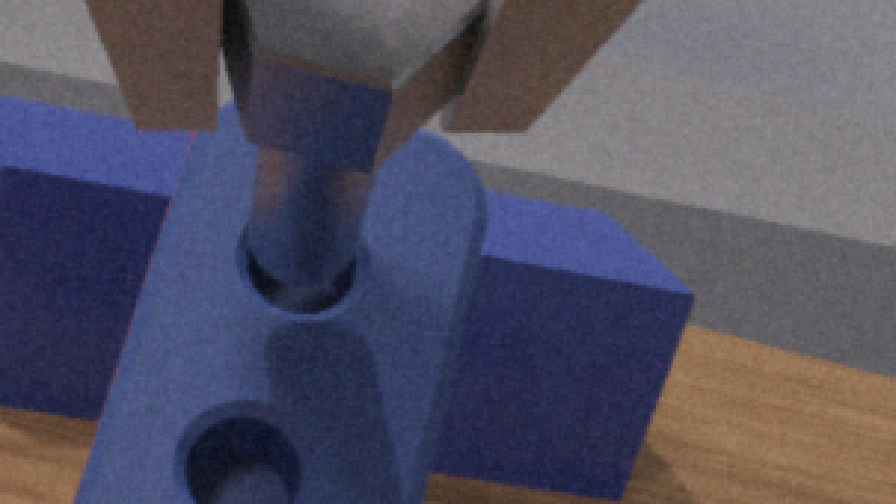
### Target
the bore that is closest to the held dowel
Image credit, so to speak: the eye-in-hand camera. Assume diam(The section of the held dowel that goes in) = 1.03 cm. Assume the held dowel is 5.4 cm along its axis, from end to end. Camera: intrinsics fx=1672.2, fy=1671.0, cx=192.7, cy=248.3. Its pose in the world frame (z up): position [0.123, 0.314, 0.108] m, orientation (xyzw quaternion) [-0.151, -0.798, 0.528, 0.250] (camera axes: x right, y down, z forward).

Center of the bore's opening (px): (303,258)
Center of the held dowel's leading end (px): (303,234)
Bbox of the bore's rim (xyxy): [248, 209, 358, 309]
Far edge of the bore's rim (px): (316,211)
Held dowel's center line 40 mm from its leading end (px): (336,55)
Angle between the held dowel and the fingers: 0°
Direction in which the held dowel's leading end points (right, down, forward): [0.00, 0.32, 0.95]
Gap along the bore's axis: 5.4 mm
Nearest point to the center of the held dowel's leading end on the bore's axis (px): (310,235)
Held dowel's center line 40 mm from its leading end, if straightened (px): (368,2)
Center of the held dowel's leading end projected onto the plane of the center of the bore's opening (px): (296,258)

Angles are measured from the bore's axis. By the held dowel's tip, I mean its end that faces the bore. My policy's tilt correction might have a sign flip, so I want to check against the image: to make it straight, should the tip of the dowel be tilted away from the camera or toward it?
The tip should be tilted toward the camera.

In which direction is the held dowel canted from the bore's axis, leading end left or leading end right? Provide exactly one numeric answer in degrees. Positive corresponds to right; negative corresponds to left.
+2

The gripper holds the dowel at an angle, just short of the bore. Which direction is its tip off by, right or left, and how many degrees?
Right, 2 degrees

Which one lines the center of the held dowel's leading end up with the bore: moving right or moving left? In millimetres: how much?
Right, 0.7 mm

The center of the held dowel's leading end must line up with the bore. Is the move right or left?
Right

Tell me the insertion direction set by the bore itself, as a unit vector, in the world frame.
[-0.46, -0.56, -0.69]

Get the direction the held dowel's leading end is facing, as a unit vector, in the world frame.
[-0.54, -0.60, -0.60]

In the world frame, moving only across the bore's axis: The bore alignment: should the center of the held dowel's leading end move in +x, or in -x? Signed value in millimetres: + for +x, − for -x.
-0.6
